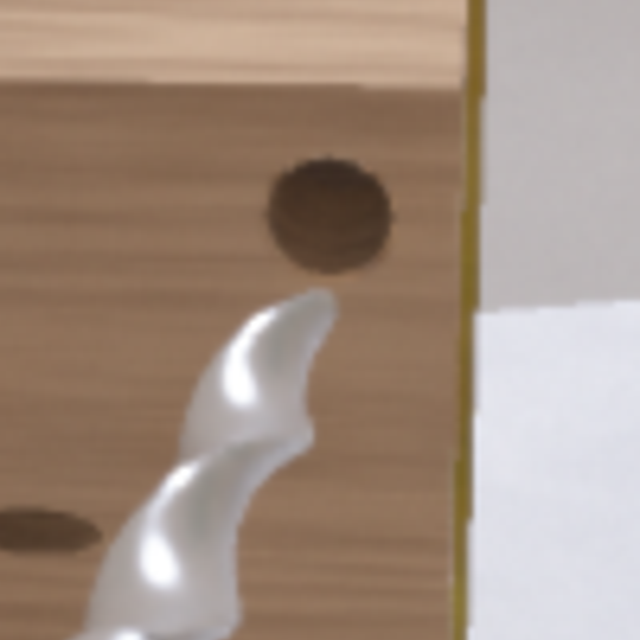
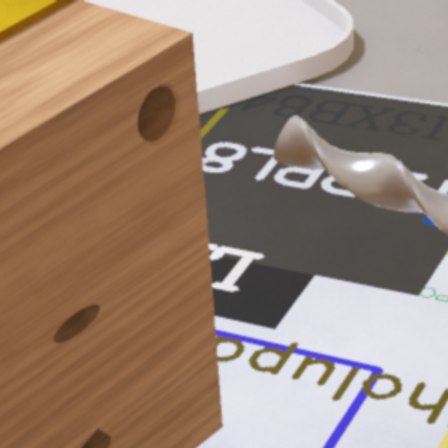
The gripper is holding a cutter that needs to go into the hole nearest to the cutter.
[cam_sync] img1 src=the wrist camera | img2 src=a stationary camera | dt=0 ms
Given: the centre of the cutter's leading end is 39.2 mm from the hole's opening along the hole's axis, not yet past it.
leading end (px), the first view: (294, 331)
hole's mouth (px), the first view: (328, 219)
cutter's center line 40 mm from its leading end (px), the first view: (186, 561)
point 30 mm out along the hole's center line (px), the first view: (305, 340)
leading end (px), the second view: (285, 138)
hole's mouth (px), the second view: (159, 114)
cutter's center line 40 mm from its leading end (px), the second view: (423, 198)
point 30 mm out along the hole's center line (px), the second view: (255, 147)
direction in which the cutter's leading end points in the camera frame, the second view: [-0.59, -0.43, 0.68]
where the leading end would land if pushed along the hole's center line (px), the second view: (156, 95)
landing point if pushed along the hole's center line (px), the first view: (327, 174)
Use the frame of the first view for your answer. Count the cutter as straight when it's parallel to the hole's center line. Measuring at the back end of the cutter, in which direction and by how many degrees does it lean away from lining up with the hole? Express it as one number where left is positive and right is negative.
+6.4°
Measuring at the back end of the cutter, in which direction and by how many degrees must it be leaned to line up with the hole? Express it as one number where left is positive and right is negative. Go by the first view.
-6.4°
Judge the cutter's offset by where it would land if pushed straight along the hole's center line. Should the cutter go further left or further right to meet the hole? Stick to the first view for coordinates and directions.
right
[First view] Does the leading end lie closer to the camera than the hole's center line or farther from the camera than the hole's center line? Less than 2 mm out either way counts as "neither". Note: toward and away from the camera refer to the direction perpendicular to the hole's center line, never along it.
closer
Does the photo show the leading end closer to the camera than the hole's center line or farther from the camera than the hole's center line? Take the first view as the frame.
closer
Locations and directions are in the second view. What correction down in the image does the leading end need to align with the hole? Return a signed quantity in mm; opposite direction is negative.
+4
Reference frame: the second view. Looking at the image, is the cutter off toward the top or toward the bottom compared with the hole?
It's off toward the top of the image.
